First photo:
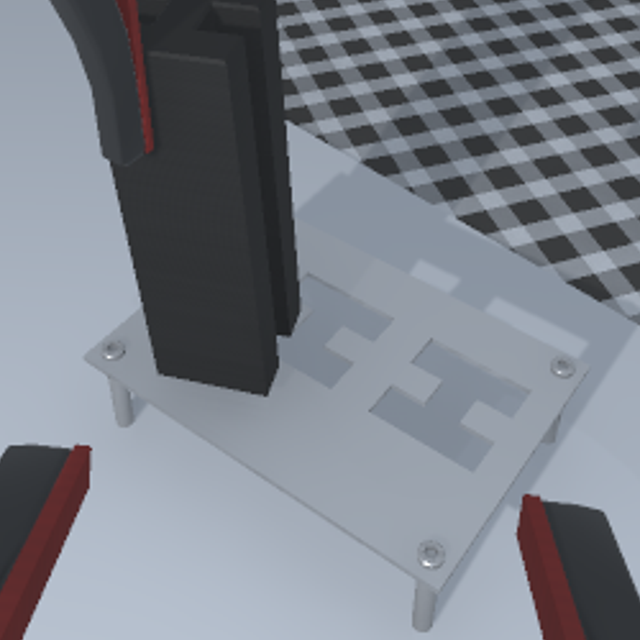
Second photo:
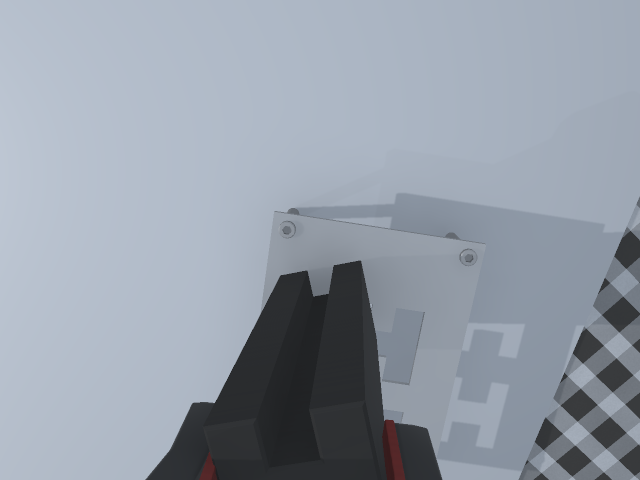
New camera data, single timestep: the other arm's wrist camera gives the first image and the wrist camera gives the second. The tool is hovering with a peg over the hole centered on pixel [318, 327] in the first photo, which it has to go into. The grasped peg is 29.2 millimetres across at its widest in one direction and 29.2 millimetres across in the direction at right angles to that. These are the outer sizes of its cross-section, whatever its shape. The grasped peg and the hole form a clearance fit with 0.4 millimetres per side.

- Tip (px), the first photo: [231, 342]
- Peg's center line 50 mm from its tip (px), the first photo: [210, 201]
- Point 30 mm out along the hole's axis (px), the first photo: [318, 246]
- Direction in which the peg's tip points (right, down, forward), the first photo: [0.03, 0.77, 0.63]
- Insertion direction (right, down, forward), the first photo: [-0.01, 0.79, 0.61]
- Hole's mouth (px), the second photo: [377, 343]
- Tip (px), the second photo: [328, 305]
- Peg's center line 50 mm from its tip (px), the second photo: [319, 366]
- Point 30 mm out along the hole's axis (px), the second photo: [384, 383]
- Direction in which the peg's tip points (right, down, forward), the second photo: [0.06, -0.21, 0.98]
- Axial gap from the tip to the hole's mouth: 3.4 mm
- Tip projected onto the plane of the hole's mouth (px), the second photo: [329, 302]
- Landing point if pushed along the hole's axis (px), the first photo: [232, 351]
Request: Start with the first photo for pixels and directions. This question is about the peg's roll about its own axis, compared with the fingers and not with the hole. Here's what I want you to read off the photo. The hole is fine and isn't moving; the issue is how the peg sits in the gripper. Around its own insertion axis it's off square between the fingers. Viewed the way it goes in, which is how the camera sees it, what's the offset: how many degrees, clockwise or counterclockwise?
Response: 18 degrees counterclockwise
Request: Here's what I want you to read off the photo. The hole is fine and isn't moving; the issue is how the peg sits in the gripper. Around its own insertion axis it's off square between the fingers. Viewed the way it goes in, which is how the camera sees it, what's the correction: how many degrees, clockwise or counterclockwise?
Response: 18 degrees clockwise
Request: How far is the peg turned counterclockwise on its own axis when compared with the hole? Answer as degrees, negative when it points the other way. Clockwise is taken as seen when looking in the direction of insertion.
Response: 21
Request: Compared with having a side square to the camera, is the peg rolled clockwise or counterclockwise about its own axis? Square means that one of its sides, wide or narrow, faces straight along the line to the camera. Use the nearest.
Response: Clockwise
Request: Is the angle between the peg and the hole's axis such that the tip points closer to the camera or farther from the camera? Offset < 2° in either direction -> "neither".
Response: neither
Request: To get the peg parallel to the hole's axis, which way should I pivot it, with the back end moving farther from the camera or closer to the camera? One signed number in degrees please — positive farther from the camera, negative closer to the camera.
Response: 1
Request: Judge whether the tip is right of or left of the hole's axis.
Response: Left
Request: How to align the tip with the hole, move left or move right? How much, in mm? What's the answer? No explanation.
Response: Right, 23.1 mm
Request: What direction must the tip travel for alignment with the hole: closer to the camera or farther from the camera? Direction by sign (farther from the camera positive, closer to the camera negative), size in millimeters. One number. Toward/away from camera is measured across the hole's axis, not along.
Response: 7.2
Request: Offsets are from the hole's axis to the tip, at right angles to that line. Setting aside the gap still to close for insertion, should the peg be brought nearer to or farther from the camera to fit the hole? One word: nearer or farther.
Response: farther
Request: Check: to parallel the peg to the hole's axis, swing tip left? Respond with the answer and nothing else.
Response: Yes
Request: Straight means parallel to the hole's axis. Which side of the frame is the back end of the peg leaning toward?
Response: Left
